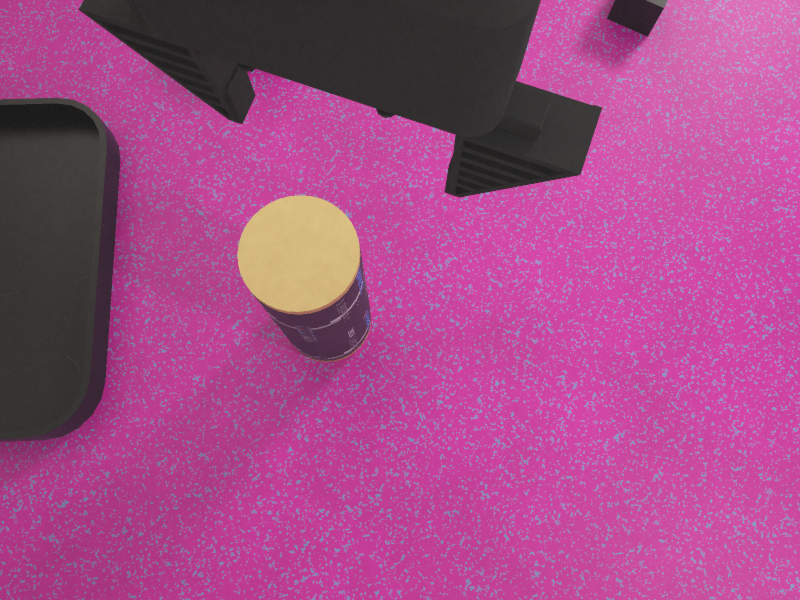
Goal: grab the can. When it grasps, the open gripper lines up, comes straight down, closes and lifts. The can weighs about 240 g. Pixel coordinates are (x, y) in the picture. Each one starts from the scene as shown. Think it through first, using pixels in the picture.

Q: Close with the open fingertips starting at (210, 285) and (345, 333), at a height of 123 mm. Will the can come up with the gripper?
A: Way in: clear.
The fingers overlap it by 11 mm from their tips.
They only catch its edge, so the first finger pushes it aside.
Answer: No.

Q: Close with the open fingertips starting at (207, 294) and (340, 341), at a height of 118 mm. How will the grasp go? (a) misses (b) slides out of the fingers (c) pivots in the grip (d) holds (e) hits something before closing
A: Way in: clear.
The fingers overlap it by 16 mm from their tips.
They meet a corner or a slope.
That's too steep for friction to hold.
Answer: b

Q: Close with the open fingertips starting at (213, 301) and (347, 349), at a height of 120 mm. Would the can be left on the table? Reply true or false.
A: Way in: clear.
The fingers overlap it by 14 mm from their tips.
They only catch its edge, so the first finger pushes it aside.
Answer: true

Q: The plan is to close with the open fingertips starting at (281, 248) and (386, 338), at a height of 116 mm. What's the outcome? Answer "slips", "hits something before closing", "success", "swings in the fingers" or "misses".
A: Way in: a finger hits the can at (282, 227).
Answer: hits something before closing

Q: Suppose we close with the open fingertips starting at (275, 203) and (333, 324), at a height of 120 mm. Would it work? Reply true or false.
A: Way in: clear.
The fingers overlap it by 14 mm from their tips.
Width at the pads: 52 mm
Once gripped, the pads press on it head-on.
Weight: about 240 g
Center of mass: (316, 291), 1 mm horizontally from the middle of where it's gripped
The pads can hold that.
Answer: true

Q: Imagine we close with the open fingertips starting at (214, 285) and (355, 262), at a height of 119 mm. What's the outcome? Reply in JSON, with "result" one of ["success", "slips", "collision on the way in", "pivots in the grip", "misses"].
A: Way in: a finger hits the can at (355, 263).
Answer: {"result": "collision on the way in"}

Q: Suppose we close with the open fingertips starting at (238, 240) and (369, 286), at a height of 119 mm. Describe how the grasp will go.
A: Way in: clear.
The fingers overlap it by 15 mm from their tips.
Width at the pads: 52 mm
Once gripped, the pads press on it head-on.
Weight: about 240 g
Center of mass: (316, 291), 1 mm horizontally from the middle of where it's gripped
The pads can hold that.
Answer: It's held firmly, and lifts cleanly.

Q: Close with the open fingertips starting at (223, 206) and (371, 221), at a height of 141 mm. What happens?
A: Way in: clear.
Between the pads: nothing. They close 7 mm short of it.
Answer: The fingers miss it, and close on air.
